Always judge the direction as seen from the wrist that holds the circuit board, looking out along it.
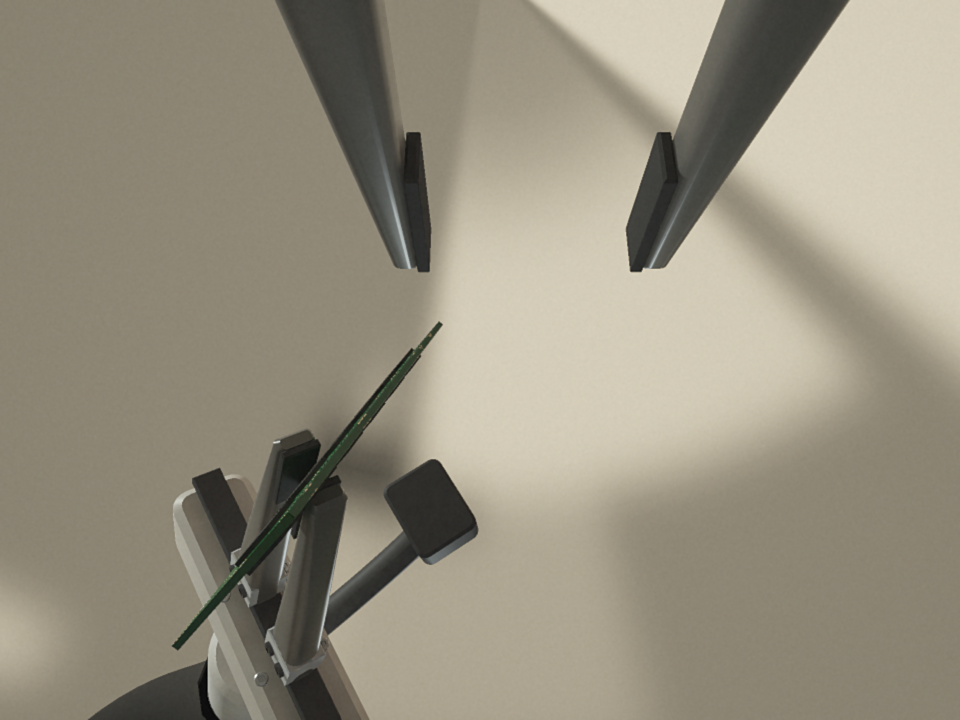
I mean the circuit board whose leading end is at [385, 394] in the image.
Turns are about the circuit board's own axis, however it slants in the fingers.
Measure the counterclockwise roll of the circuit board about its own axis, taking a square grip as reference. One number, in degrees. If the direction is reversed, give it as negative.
-31

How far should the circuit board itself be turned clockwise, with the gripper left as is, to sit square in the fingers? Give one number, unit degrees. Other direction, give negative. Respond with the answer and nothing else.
-31
